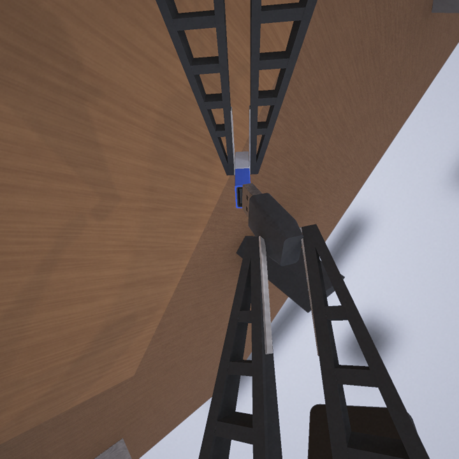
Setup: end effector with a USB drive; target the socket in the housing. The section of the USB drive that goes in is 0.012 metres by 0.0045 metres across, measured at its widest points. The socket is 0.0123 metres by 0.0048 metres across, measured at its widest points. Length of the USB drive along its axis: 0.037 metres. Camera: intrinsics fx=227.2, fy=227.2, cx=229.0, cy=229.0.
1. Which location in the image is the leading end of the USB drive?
(247, 196)
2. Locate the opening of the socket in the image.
(243, 197)
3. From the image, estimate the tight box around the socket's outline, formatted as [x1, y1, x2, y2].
[237, 187, 247, 206]
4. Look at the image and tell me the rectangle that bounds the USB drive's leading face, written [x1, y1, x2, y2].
[241, 182, 252, 209]
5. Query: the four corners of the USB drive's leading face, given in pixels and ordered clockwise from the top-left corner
(242, 184), (252, 182), (251, 207), (241, 209)
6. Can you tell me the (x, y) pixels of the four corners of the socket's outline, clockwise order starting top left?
(237, 187), (247, 187), (247, 205), (238, 206)
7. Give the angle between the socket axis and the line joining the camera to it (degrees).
43
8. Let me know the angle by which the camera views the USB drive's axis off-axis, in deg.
36
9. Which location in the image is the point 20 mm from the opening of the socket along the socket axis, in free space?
(243, 228)
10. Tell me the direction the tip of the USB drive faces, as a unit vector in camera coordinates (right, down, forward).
[-0.31, -0.56, 0.77]
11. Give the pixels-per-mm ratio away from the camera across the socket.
1.5
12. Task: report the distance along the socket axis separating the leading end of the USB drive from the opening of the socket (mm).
10.2
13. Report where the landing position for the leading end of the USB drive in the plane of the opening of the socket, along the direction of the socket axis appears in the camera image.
(246, 181)
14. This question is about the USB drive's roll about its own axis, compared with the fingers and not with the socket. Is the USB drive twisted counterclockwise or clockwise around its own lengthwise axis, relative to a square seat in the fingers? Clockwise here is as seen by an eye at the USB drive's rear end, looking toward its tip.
clockwise
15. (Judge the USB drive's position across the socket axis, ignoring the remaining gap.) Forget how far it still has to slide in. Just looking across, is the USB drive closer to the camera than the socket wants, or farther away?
closer
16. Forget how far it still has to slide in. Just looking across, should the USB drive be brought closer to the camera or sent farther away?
farther away
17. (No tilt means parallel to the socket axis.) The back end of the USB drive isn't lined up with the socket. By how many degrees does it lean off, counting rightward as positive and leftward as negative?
+20°
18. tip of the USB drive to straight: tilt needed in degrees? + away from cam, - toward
-13°
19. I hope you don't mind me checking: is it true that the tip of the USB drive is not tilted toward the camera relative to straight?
Yes
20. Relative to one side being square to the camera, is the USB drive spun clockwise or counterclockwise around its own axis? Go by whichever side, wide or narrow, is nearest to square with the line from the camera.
clockwise
